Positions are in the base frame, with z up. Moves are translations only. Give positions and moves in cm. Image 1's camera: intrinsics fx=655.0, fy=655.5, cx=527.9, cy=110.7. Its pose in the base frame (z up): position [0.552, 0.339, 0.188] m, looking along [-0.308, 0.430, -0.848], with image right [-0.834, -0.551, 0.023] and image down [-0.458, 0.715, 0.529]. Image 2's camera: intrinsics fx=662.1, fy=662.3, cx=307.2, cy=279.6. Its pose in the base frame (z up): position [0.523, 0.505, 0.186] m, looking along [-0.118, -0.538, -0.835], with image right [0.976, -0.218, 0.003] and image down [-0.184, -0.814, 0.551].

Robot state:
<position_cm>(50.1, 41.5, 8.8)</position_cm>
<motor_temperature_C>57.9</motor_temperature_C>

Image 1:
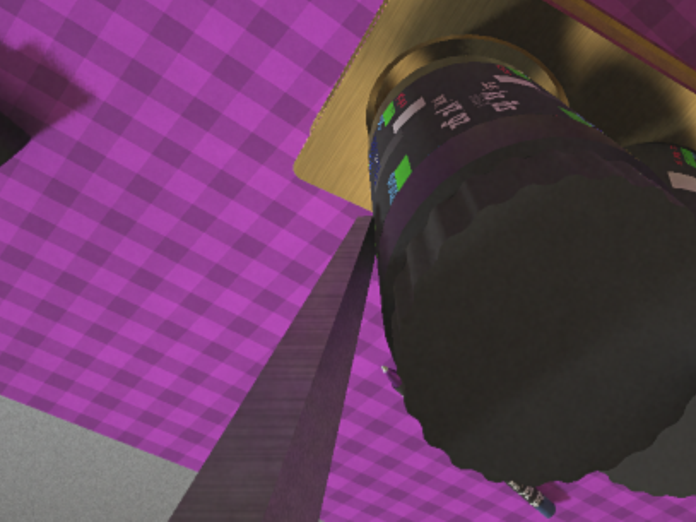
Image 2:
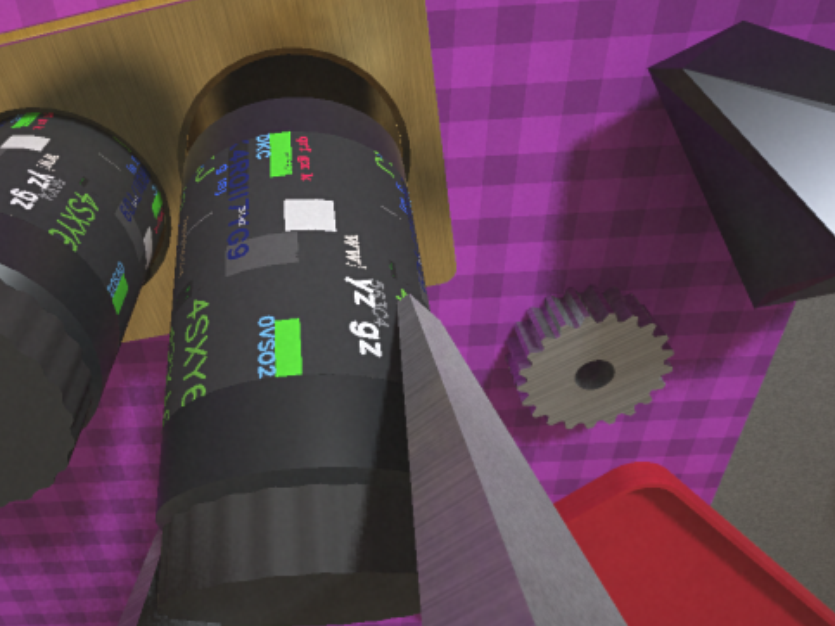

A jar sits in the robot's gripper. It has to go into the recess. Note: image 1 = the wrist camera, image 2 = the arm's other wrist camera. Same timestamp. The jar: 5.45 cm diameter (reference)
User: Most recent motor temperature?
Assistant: 57.9 C
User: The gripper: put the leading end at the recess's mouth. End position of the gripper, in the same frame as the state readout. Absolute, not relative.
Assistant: (50.1, 41.4, 7.8)
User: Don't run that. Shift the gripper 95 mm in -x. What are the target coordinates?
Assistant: (40.6, 41.5, 8.8)
